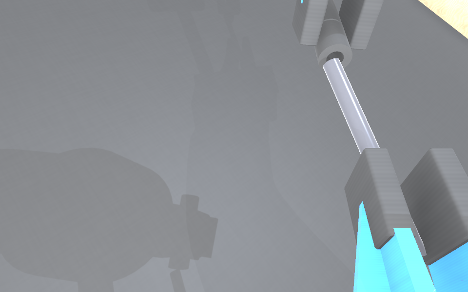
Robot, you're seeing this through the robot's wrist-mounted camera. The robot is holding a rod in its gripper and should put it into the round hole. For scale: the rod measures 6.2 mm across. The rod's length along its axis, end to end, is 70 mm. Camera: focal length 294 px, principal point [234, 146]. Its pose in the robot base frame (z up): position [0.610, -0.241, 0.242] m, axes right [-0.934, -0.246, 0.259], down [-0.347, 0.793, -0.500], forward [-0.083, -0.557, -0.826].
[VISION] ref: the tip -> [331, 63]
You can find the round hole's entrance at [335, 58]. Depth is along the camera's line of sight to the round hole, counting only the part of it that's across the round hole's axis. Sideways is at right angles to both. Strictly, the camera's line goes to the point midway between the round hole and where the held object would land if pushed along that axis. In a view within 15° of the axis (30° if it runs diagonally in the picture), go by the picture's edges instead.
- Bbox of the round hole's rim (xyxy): [326, 51, 343, 65]
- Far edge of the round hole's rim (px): [336, 65]
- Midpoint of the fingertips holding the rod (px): [392, 169]
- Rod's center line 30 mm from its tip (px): [363, 136]
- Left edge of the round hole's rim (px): [326, 61]
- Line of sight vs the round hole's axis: 39 degrees
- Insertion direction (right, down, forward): [0.04, -0.79, 0.61]
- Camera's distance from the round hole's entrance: 12.1 cm
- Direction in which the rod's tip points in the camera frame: [-0.27, -0.92, 0.29]
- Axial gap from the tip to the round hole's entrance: 2.7 mm
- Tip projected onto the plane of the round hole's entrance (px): [329, 58]
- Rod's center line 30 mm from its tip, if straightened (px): [347, 123]
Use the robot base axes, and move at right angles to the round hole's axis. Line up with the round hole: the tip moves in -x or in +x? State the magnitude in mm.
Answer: -x, 1.8 mm
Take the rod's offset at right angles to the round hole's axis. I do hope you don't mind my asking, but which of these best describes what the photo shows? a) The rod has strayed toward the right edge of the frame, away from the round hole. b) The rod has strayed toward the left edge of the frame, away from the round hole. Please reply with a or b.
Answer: b
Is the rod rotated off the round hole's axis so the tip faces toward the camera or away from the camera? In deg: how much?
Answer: Toward, 26 degrees
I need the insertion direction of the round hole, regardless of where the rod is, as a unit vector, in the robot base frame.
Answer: [0.19, -0.98, -0.10]
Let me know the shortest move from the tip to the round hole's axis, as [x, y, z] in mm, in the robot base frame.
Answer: [-1.8, -0.4, 0.6]
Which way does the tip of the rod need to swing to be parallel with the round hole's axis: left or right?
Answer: Right
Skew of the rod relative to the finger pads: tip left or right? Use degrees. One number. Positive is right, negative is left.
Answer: -17
